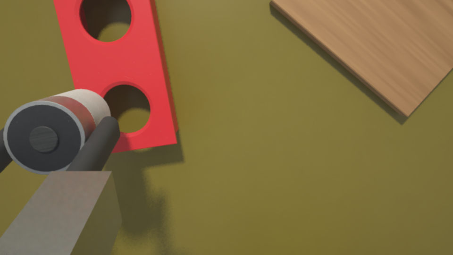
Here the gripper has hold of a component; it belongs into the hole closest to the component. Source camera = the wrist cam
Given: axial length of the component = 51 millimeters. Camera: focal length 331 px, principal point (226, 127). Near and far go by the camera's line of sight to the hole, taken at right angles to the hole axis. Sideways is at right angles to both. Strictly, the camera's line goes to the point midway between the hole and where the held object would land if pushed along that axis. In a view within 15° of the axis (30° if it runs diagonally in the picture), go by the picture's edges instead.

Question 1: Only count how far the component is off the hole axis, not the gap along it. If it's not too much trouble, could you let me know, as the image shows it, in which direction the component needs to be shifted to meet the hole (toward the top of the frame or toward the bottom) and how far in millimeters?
Toward the bottom of the frame, 6.0 mm
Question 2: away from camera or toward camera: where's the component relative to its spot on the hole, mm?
away from camera, 9.6 mm
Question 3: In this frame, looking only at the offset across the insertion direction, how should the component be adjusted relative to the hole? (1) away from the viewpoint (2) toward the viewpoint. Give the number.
2
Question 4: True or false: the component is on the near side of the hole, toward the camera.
False
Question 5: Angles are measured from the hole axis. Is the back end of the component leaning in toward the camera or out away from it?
toward
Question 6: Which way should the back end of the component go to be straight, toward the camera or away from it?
Away from the camera, by 9°.
